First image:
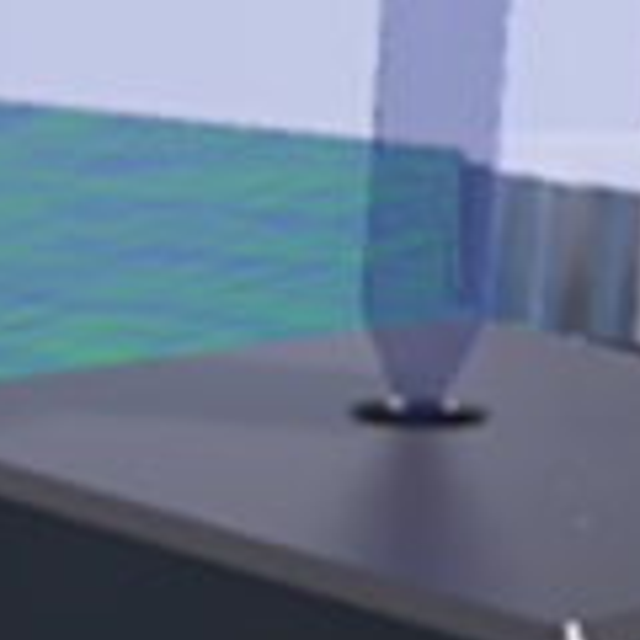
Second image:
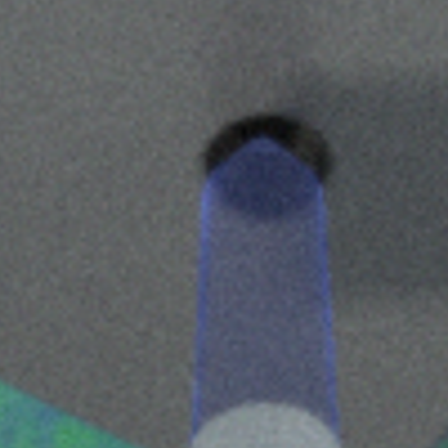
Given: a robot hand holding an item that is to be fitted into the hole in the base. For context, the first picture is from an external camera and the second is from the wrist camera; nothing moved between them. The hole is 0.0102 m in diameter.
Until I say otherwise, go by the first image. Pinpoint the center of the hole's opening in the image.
[419, 413]
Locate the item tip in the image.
[417, 417]
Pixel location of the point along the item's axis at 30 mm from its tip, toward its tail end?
[443, 31]
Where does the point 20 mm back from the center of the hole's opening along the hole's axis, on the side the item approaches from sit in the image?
[436, 159]
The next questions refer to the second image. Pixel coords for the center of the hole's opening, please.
[267, 170]
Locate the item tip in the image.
[262, 149]
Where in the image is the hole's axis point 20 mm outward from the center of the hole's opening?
[269, 303]
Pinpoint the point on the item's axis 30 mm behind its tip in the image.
[264, 359]
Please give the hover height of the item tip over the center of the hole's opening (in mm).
0 mm
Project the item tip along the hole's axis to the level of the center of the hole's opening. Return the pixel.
[262, 148]
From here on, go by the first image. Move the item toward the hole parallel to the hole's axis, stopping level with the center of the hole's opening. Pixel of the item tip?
[417, 419]
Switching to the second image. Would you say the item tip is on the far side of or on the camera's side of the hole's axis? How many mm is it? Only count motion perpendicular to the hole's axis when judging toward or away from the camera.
camera's side, 2 mm
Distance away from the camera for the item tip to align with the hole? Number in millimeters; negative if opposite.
2
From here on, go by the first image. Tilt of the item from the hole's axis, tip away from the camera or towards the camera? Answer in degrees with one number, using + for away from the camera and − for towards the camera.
0
